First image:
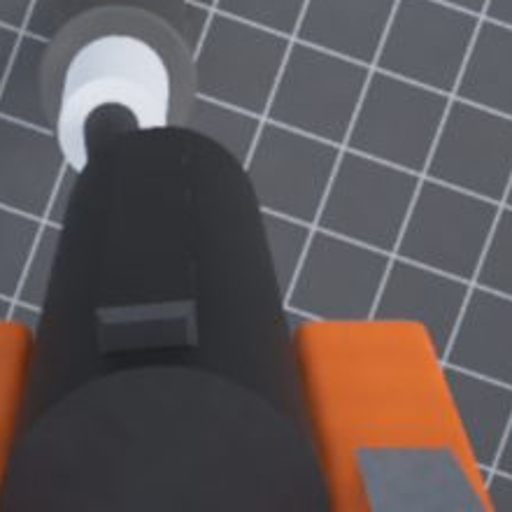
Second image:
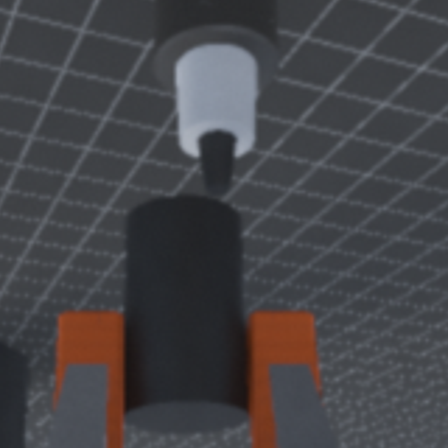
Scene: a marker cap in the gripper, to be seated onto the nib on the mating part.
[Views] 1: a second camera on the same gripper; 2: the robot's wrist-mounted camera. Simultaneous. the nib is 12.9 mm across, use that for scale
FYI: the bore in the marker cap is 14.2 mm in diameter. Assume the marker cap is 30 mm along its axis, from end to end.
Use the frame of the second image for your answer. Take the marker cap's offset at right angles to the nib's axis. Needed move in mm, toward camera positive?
-2.2 mm
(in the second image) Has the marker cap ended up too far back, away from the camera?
No
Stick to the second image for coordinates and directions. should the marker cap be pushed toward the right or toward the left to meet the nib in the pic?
toward the right
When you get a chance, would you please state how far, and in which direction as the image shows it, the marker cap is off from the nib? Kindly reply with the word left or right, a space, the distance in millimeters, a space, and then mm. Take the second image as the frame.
left 5.3 mm
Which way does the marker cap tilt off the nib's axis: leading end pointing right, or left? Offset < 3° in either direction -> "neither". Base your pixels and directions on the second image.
neither
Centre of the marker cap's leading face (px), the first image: (162, 220)
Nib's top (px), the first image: (107, 166)
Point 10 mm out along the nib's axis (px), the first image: (100, 220)
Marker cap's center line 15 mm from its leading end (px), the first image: (162, 332)
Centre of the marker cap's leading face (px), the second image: (183, 222)
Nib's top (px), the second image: (217, 189)
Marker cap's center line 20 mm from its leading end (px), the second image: (185, 348)
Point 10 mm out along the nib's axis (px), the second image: (218, 249)
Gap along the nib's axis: 0.65 cm
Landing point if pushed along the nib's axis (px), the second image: (183, 183)
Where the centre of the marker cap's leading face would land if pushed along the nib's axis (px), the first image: (161, 185)
